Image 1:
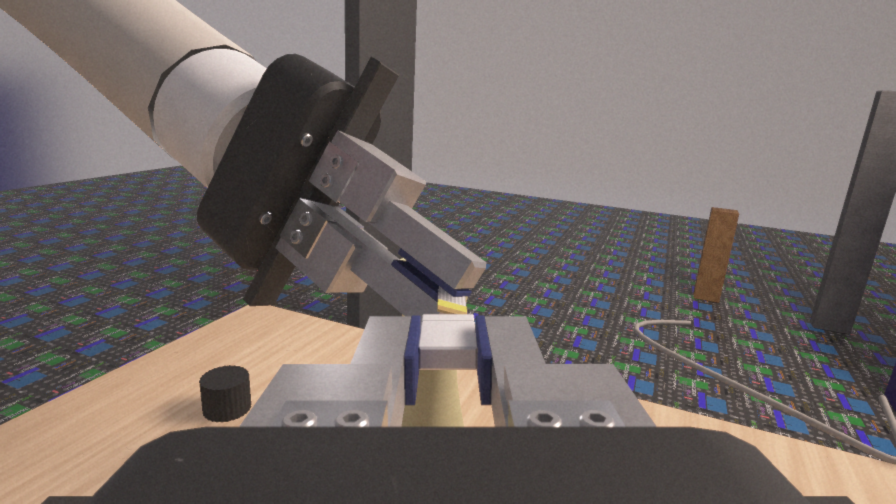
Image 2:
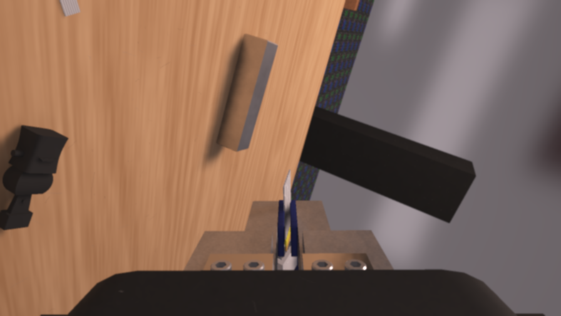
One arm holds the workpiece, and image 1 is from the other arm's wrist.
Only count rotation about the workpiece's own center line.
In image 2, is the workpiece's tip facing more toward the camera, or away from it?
away
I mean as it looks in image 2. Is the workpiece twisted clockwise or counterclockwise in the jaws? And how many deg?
15° clockwise
